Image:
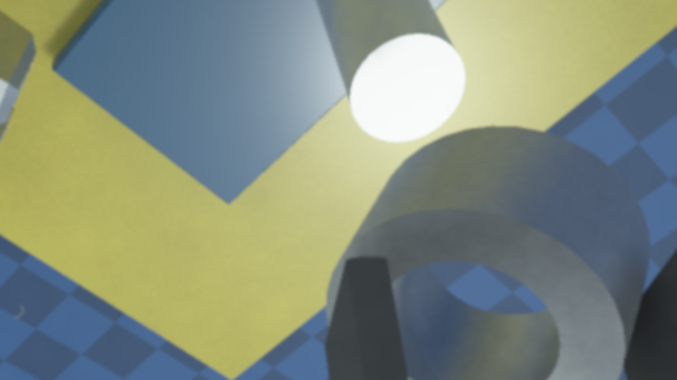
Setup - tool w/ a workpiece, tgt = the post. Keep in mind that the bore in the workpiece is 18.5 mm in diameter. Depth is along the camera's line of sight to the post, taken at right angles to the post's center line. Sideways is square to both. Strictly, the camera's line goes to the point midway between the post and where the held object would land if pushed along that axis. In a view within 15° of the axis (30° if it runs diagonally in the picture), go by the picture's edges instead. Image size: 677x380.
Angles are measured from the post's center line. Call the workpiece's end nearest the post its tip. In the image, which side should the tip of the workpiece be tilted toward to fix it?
Left
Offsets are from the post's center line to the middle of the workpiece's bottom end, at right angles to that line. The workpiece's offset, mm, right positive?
2.7 mm
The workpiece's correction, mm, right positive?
-2.7 mm
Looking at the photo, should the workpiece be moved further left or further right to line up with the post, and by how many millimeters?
Further left, 2.7 mm
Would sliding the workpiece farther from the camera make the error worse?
Yes
